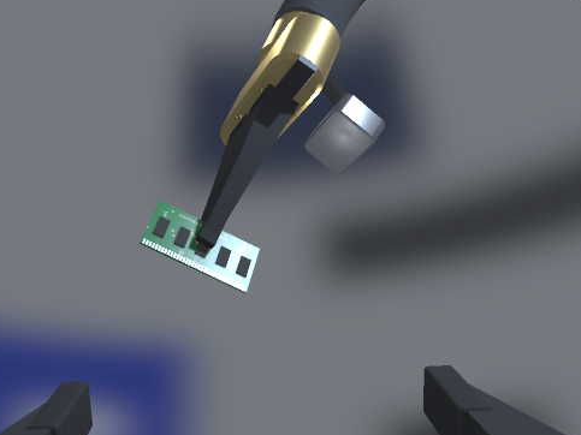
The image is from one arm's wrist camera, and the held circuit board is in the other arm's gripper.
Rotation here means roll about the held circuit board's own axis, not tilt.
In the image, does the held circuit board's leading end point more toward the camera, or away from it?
Toward
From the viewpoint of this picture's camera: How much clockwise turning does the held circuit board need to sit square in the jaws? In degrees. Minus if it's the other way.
5
